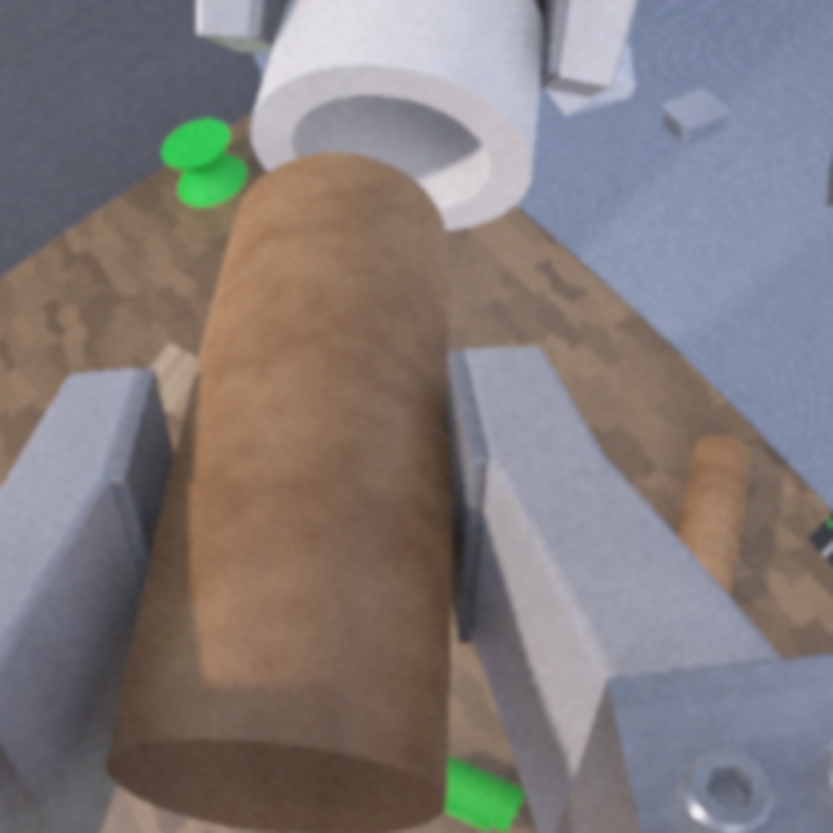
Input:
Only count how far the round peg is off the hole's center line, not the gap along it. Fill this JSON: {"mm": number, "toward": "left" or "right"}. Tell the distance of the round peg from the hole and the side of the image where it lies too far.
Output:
{"mm": 4.0, "toward": "left"}
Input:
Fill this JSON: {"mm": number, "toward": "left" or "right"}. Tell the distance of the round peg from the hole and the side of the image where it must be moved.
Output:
{"mm": 4.0, "toward": "right"}
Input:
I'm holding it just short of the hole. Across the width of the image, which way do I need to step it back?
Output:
To the right.
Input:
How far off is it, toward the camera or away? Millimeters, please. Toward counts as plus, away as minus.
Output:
+2.9 mm
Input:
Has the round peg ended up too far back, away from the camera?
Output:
No
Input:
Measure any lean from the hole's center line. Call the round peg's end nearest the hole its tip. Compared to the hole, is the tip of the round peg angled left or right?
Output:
Left.
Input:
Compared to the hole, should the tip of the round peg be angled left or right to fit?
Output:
Right.
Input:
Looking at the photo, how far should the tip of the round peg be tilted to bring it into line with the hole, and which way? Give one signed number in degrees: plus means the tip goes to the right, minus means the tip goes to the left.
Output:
4°
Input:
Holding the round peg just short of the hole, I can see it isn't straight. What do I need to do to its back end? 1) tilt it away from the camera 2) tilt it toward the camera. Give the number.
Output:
1
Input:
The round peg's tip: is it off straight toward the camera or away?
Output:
Away, by 24°.
